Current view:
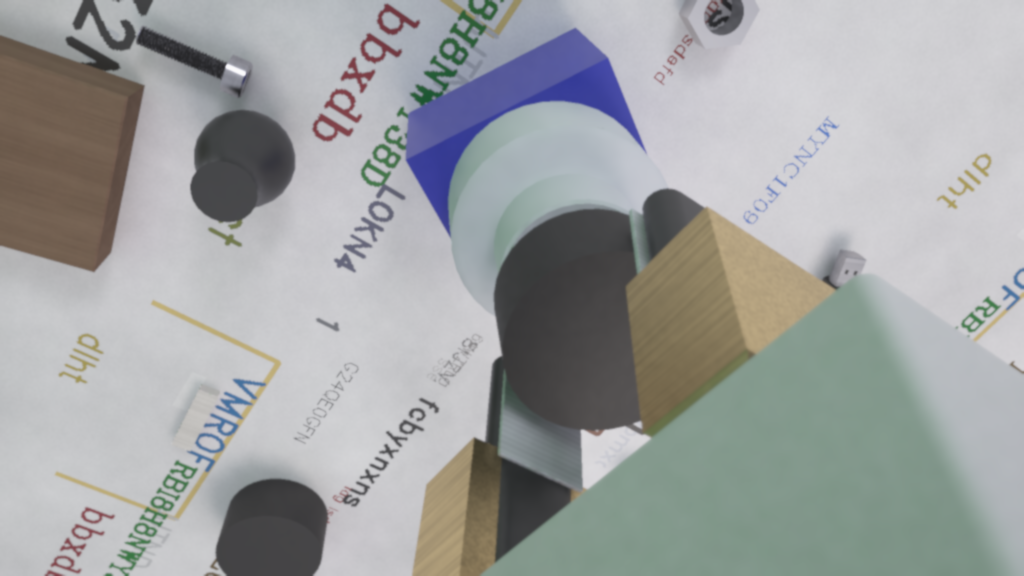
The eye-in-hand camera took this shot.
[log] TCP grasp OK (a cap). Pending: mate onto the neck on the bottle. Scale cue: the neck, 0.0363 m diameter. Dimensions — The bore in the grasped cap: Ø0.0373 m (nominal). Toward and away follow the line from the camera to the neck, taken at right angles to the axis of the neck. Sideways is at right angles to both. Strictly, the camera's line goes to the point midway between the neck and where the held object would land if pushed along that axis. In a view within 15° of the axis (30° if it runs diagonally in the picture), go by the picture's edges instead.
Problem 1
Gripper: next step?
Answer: It's lined up and straight, so push it straight on.
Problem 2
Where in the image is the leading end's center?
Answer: x=586, y=295
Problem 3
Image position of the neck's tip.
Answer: x=579, y=275
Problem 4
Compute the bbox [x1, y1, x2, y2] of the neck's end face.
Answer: [503, 203, 655, 340]
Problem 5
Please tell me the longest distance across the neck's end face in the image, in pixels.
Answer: 154 px
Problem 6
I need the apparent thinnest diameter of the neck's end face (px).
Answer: 134 px
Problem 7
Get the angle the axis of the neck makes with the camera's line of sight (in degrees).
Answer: 29 deg
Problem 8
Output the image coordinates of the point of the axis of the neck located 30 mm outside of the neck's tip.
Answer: x=608, y=345
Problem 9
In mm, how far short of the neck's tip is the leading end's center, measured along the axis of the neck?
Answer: 9 mm
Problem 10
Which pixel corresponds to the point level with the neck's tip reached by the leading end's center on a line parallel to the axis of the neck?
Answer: x=578, y=276
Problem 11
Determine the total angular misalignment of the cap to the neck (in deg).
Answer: 0 deg
